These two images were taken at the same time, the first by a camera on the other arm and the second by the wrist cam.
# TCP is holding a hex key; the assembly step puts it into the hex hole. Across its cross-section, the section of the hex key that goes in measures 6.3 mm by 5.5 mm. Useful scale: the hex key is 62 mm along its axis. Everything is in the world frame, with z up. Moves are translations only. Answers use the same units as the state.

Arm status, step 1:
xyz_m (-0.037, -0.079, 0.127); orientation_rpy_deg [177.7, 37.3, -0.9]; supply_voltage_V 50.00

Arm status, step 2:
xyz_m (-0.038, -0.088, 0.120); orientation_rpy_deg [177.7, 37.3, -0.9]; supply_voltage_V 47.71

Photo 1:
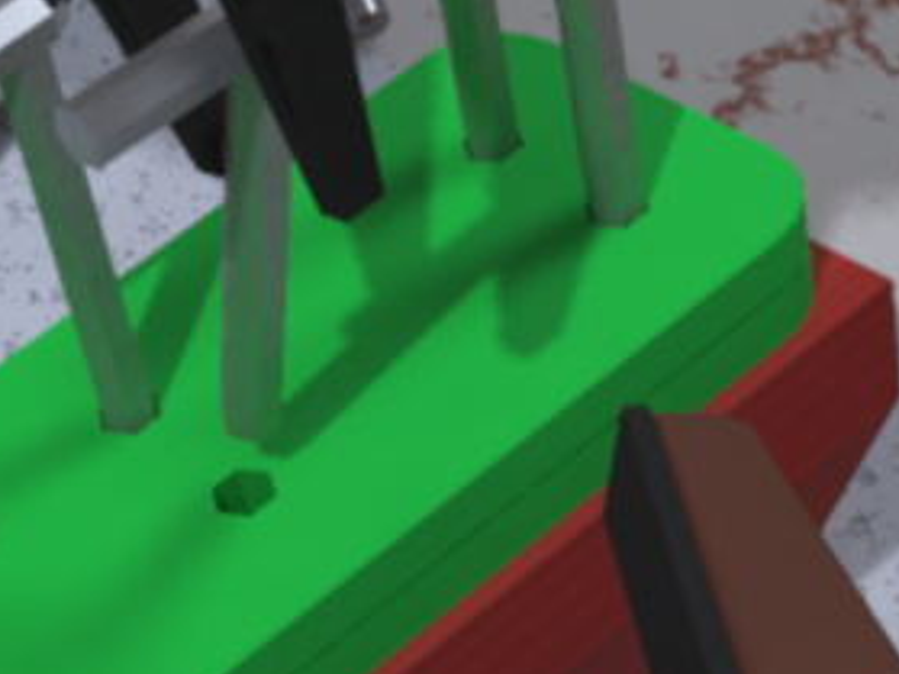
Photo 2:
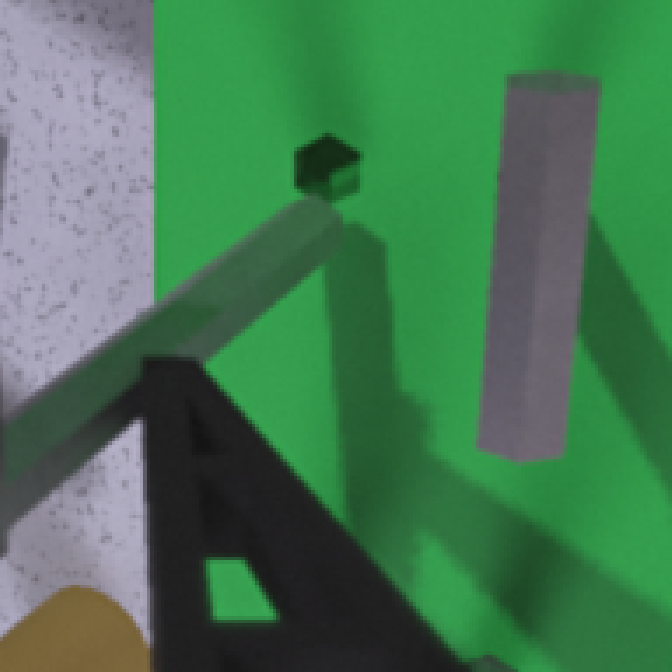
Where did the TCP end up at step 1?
(-0.037, -0.079, 0.127)
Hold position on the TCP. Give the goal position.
(-0.038, -0.088, 0.120)
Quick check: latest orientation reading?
[177.7, 37.3, -0.9]
